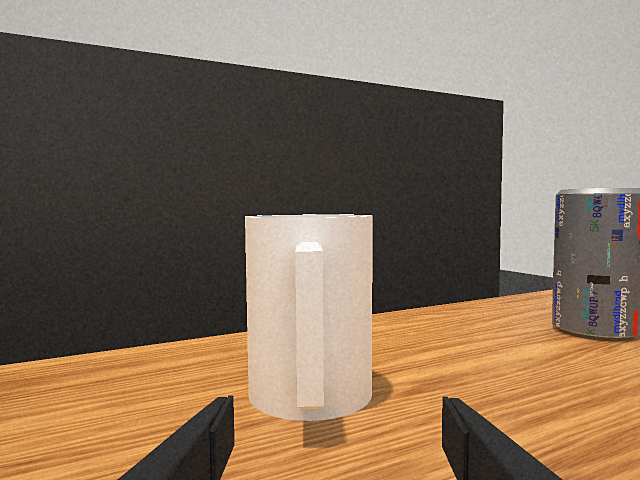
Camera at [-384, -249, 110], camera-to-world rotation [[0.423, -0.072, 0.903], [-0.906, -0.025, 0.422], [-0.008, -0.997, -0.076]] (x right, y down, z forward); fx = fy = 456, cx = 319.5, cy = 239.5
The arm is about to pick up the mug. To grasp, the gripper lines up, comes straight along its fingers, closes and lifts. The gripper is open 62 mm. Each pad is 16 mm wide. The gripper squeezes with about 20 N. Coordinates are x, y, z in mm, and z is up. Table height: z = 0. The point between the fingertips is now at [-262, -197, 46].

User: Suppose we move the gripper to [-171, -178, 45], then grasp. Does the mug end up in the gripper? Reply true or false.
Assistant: false

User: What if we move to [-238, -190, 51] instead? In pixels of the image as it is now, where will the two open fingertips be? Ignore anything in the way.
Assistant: [257, 372] and [434, 373]

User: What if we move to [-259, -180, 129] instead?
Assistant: [189, 145] and [390, 143]

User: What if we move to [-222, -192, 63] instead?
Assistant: [285, 328] and [448, 328]
